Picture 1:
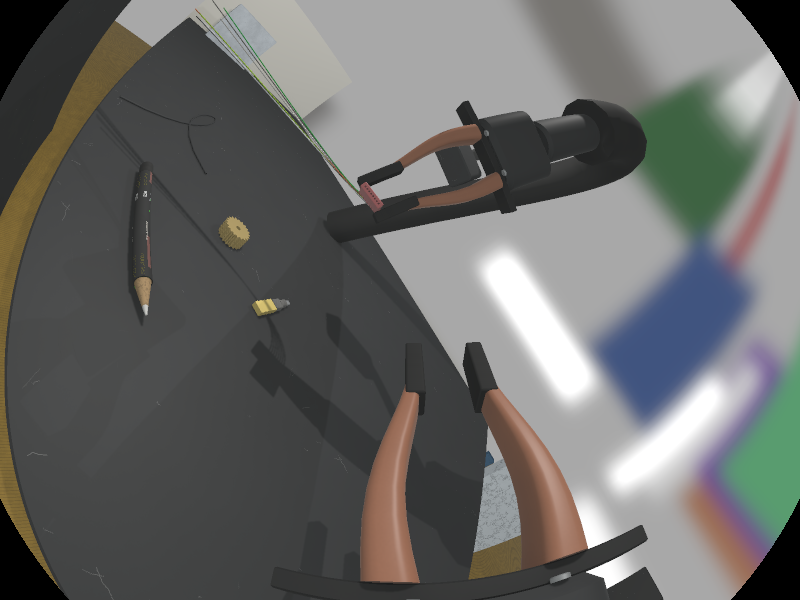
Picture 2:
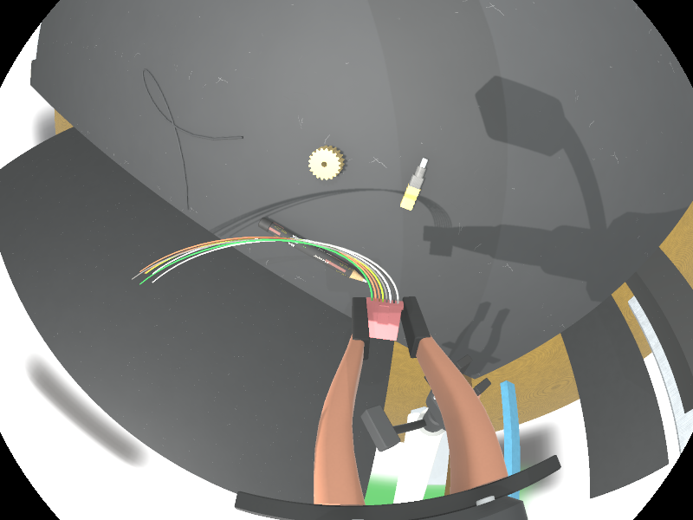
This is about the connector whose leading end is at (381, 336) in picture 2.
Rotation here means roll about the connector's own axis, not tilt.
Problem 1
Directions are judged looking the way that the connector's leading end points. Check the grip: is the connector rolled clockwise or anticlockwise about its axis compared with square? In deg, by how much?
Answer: 12.7° clockwise
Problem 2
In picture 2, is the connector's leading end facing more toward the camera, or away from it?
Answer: away
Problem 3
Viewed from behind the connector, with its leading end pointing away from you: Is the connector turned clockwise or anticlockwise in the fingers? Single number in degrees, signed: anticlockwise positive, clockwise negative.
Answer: -12.7
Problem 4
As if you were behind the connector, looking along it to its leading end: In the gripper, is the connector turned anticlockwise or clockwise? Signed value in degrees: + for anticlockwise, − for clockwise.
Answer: -12.7
